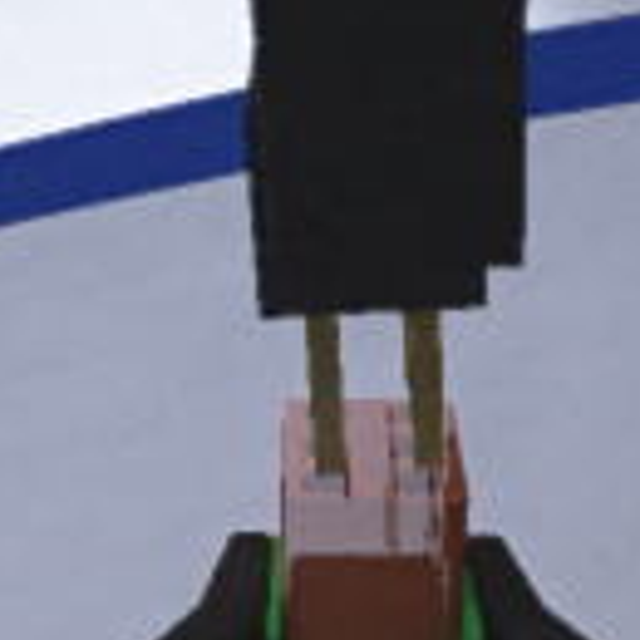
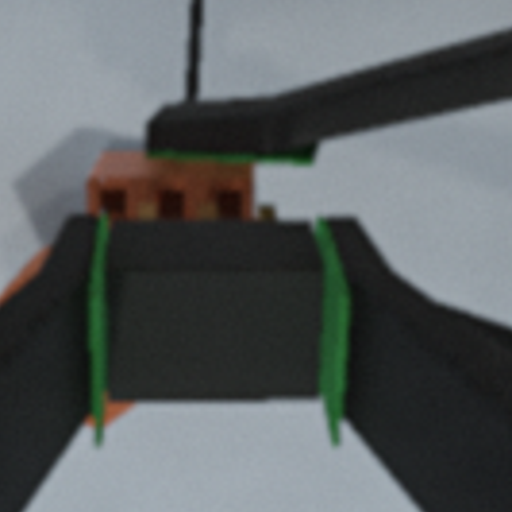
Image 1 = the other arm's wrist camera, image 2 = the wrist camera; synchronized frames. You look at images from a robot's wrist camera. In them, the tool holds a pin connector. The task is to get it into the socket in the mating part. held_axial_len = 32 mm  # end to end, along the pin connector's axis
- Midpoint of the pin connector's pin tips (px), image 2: [206, 240]
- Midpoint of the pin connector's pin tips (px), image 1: [376, 423]
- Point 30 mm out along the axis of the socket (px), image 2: [153, 300]
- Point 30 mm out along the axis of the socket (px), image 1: [382, 112]
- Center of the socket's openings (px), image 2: [170, 231]
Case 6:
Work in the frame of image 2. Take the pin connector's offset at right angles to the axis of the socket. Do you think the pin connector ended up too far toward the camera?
Yes
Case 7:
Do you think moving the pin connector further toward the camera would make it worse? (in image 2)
Yes
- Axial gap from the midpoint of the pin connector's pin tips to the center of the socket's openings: 4.3 mm
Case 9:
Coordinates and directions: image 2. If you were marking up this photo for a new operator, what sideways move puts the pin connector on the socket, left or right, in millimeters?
Left, 5.1 mm
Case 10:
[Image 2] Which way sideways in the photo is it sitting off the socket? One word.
right
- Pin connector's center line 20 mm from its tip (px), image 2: [211, 297]
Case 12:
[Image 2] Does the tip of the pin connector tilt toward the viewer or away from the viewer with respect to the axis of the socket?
Toward
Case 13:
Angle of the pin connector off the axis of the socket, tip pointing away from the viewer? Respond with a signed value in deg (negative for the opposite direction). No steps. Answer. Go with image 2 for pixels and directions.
-3
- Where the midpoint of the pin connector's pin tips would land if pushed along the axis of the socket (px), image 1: [375, 469]
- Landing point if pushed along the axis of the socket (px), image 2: [207, 231]
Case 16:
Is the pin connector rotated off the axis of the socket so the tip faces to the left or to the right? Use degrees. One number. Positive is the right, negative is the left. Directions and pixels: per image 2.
-5
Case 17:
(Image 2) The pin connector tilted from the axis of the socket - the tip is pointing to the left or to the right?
Left
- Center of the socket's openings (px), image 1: [371, 445]
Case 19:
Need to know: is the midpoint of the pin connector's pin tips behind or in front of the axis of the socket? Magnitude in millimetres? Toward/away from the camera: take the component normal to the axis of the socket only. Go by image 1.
In front, 5.2 mm
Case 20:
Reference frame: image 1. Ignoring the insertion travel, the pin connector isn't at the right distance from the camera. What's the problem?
It's too close to the camera.
